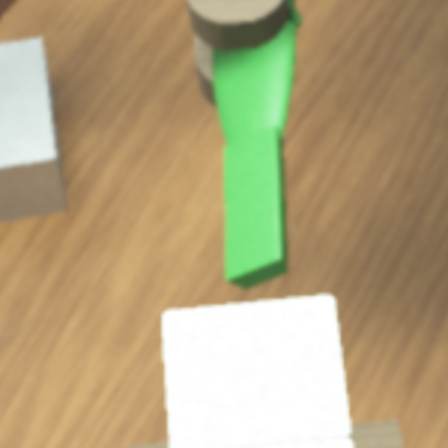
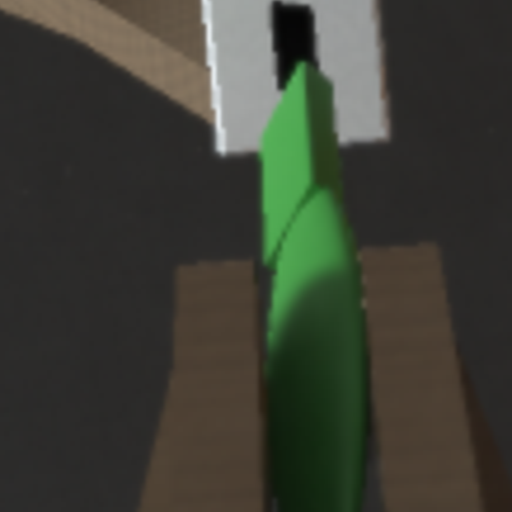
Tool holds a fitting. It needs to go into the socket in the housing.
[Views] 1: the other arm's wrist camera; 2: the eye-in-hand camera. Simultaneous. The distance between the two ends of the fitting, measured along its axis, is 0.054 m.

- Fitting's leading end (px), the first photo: (259,275)
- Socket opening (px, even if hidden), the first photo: (251,336)
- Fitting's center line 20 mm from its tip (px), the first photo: (255,127)
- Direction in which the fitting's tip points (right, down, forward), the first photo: [0.03, 0.80, -0.60]
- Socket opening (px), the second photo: (294,45)
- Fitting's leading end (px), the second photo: (298,105)
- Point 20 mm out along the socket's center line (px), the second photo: (297,163)
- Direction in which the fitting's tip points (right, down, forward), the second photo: [-0.05, -0.40, 0.91]
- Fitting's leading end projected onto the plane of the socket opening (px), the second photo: (297,63)
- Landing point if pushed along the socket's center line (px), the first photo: (265,335)
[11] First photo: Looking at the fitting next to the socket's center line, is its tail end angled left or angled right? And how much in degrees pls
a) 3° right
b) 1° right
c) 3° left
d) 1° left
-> a
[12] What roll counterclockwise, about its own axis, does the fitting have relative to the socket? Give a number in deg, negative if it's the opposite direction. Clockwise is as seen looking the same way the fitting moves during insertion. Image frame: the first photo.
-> -31
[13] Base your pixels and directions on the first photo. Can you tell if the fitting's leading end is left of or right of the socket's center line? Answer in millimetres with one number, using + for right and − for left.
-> 1.5
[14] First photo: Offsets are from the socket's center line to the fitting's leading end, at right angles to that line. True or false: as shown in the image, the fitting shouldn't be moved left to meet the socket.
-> False
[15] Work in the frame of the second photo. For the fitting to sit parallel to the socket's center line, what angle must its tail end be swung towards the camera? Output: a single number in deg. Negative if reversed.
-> 3
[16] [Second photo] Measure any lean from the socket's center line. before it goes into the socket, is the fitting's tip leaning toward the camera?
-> yes
